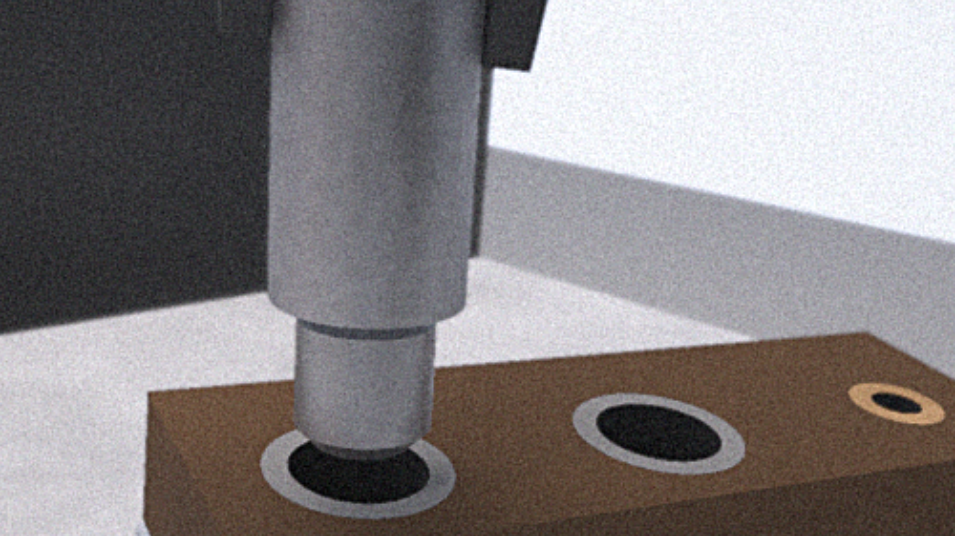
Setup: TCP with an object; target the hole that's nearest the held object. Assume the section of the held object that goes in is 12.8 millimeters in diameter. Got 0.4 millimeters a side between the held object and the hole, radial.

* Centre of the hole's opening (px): (358, 467)
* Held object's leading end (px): (361, 440)
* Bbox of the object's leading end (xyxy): [313, 421, 409, 460]
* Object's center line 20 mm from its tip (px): (370, 233)
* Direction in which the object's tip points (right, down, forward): [-0.06, 0.96, 0.28]
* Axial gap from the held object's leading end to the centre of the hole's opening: 3.0 mm
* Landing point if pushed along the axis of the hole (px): (359, 468)
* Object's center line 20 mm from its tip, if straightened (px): (383, 238)
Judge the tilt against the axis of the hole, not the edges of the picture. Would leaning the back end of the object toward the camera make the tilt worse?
No
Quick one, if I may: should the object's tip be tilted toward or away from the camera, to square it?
Away
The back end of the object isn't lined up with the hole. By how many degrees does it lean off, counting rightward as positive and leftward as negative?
-3°
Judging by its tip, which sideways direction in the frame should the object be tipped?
Left
